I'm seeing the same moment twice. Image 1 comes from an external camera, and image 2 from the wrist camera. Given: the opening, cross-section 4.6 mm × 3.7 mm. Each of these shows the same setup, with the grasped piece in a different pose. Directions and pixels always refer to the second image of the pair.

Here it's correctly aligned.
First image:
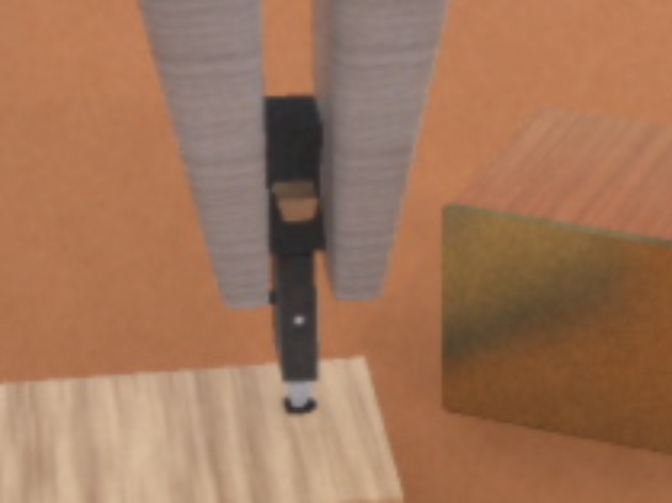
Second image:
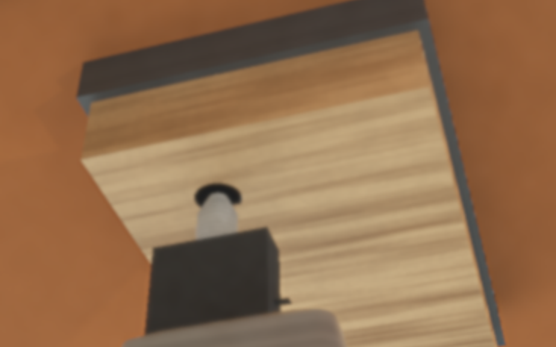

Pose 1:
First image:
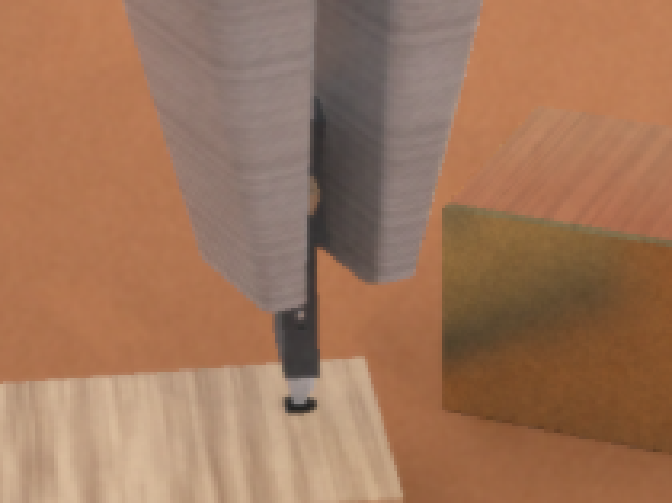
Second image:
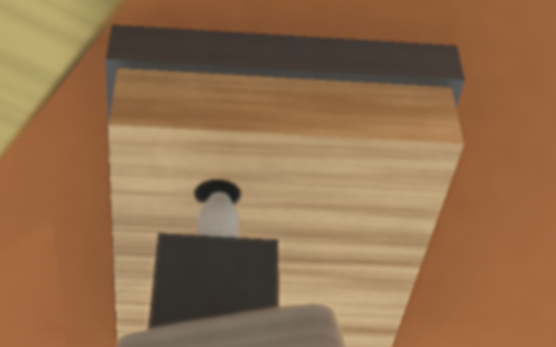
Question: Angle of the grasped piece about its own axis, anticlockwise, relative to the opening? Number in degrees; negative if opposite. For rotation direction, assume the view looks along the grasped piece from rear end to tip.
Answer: 0

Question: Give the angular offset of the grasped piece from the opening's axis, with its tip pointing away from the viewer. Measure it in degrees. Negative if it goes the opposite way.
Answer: 0

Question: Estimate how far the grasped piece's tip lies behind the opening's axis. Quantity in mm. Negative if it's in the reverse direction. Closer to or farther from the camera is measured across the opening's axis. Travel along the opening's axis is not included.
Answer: -0.1

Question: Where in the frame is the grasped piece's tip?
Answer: (219, 198)
